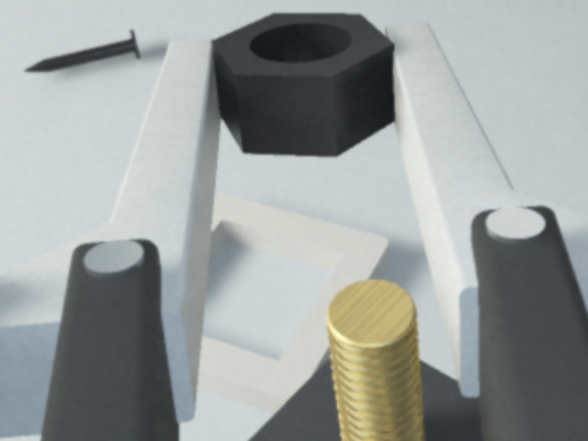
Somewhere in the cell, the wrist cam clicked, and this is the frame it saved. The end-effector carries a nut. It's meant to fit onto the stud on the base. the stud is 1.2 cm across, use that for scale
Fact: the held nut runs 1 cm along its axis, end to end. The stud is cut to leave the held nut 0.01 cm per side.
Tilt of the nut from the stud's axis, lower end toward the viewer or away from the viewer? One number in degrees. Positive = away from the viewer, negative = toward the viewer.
-11
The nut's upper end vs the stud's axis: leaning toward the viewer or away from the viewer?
away
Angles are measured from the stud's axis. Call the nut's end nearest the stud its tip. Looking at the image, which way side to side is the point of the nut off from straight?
Left
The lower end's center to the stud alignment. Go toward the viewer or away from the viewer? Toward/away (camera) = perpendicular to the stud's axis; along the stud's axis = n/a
toward
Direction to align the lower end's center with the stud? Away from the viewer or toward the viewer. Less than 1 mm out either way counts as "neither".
toward
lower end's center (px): (307, 119)
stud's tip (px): (370, 310)
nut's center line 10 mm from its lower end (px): (301, 43)
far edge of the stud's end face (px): (366, 277)
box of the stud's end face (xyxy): [326, 277, 415, 345]
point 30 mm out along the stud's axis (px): (352, 127)
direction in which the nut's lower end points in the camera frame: [0.06, 0.92, 0.38]
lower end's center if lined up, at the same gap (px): (355, 159)
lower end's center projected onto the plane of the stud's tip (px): (326, 267)
